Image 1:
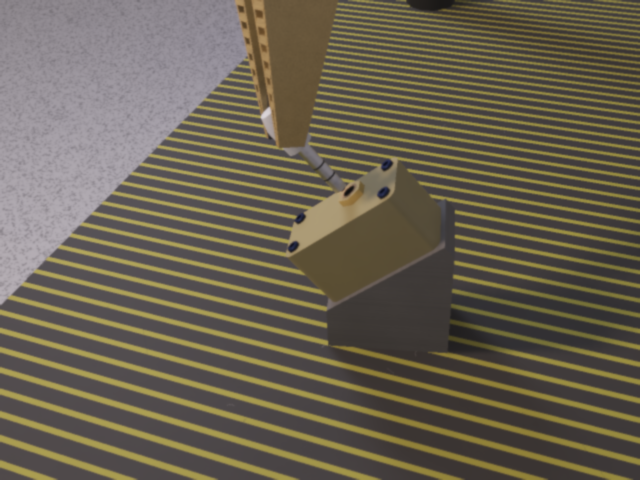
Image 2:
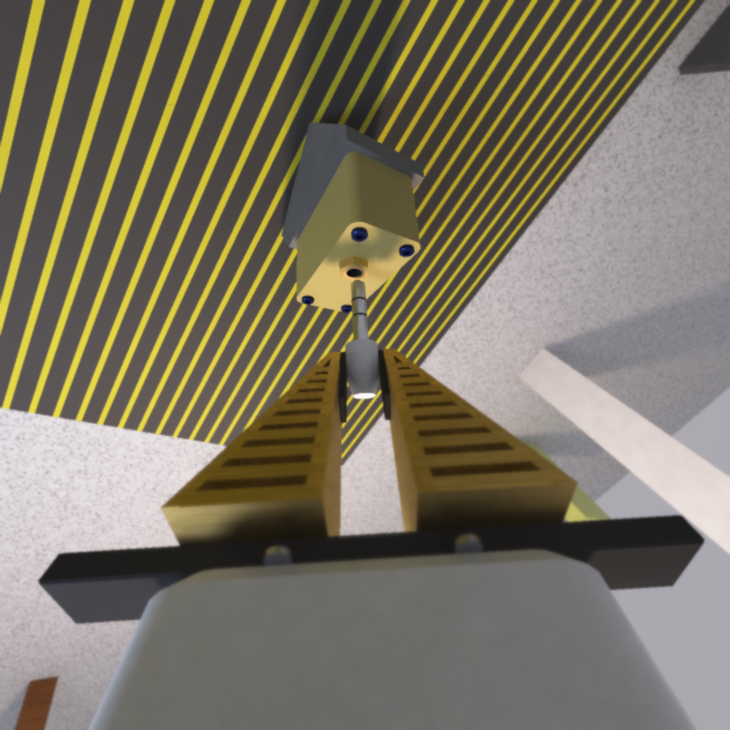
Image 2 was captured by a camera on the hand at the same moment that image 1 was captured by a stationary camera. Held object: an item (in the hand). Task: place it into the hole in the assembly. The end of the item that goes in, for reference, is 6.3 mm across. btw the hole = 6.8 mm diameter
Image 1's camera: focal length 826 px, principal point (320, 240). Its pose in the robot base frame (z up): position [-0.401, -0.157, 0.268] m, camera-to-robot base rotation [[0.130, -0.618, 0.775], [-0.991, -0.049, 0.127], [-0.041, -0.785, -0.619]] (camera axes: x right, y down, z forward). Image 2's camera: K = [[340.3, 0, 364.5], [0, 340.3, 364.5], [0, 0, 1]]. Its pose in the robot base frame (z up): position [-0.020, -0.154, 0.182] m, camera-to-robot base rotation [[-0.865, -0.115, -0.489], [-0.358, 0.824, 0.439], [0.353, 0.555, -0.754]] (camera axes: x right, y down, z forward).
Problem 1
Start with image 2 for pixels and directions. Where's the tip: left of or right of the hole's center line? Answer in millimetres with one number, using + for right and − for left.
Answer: 1.4
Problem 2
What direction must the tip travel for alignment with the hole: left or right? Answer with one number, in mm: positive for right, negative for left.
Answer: -1.4
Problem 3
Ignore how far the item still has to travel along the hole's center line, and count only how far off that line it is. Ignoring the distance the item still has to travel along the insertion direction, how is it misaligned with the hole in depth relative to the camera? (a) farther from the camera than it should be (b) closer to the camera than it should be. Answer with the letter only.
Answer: a
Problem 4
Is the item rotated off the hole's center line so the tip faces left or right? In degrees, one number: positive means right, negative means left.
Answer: 0
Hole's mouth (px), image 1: (348, 190)
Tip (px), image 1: (341, 189)
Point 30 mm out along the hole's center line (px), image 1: (307, 146)
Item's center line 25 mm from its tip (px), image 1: (307, 152)
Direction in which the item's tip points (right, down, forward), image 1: [0.64, 0.65, 0.41]
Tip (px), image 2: (357, 282)
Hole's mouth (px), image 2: (354, 273)
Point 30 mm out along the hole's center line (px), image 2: (357, 335)
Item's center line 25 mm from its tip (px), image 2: (360, 334)
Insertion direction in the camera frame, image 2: [-0.06, -0.94, 0.32]
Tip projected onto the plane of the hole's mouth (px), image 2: (357, 275)
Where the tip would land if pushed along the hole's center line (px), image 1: (346, 194)
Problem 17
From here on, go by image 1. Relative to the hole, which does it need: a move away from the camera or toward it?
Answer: away
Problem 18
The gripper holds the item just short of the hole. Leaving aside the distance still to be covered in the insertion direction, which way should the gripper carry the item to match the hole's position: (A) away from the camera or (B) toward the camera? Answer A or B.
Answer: A
